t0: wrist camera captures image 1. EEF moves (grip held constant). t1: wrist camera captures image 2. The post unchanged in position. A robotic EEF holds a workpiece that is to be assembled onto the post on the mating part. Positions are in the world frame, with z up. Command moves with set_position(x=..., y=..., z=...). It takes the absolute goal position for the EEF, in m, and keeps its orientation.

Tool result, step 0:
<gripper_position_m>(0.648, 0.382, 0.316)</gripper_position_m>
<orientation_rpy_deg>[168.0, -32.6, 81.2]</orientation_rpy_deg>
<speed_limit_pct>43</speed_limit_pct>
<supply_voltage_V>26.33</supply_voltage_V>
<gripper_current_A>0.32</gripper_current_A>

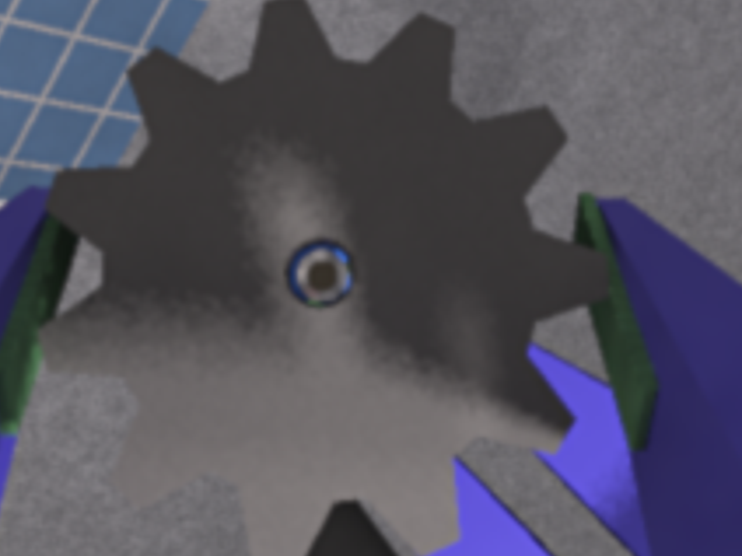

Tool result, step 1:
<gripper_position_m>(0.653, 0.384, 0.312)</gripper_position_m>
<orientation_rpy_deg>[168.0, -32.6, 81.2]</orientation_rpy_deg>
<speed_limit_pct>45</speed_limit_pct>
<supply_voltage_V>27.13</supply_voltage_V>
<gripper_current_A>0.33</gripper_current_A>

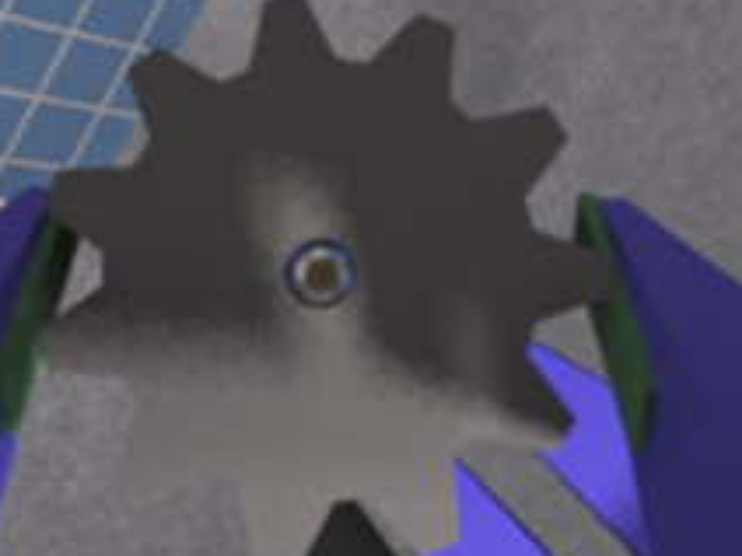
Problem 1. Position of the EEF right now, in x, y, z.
(0.653, 0.384, 0.312)
